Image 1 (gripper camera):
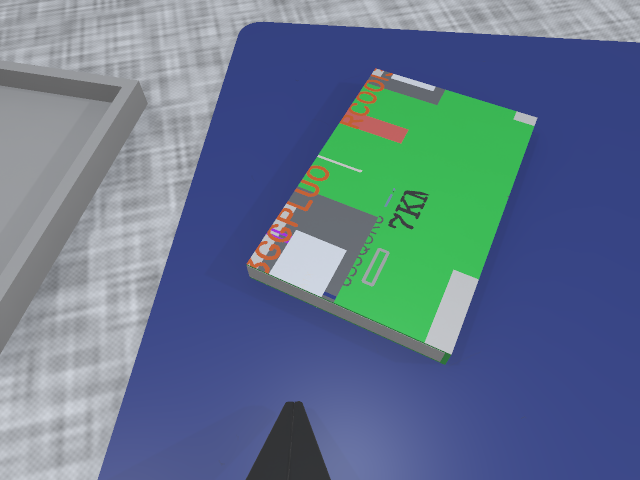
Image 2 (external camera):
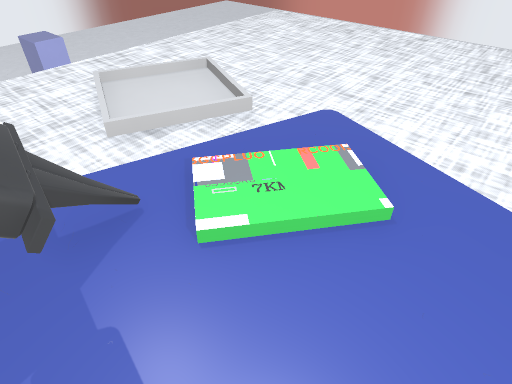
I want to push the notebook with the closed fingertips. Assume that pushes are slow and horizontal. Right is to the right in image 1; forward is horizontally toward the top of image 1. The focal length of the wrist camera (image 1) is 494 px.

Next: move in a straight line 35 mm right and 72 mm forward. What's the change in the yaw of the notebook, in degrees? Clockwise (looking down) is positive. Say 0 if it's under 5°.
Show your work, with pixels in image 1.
The push goes from (294, 405) to (383, 227).
In image 1, it goes mostly up.
The center of mass is at (404, 191).
The push's line passes through the center of mass.
Pushing up, through the center of mass, slides it with almost no turn.
Answer: 0
